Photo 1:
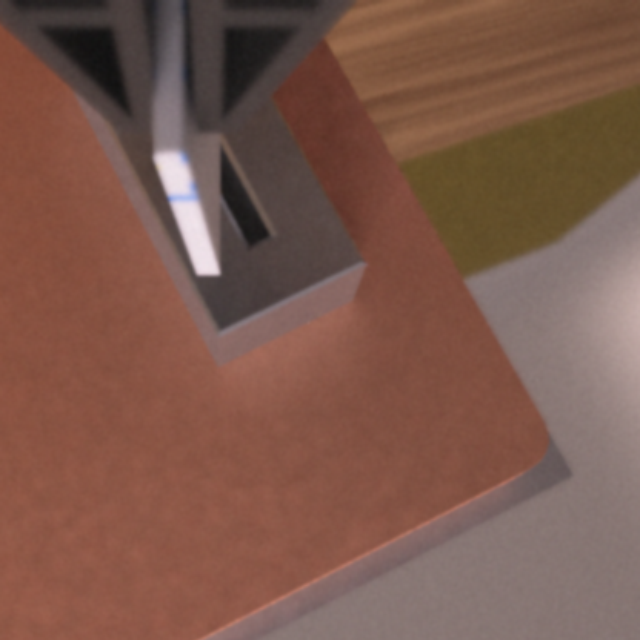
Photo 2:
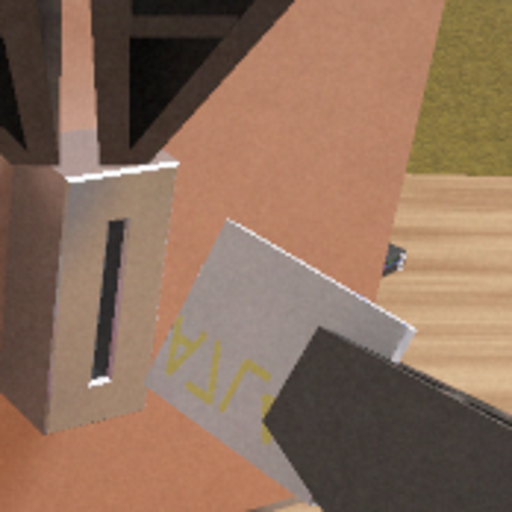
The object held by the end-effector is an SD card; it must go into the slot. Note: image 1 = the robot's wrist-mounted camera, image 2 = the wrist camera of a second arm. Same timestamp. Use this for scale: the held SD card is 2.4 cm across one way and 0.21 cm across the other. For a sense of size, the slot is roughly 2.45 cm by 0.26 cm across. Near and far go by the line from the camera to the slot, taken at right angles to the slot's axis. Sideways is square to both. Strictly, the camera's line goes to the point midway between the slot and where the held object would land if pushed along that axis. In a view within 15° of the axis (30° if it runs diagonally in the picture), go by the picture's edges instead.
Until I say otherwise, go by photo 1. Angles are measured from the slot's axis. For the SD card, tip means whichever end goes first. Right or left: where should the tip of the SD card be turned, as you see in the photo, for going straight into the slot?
left
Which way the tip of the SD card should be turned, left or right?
It should be turned to the left.
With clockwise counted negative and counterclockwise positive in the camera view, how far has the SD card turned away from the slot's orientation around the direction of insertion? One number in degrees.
-27°
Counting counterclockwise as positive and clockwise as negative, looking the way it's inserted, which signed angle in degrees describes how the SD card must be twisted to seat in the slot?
27°
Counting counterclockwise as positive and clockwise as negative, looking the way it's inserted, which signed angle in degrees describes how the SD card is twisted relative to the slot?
-27°
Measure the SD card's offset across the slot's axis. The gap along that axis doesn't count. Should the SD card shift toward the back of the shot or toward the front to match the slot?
Toward the back
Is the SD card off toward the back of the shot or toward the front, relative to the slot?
Toward the front
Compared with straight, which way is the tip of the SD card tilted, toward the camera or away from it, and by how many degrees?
Away from the camera, 3°
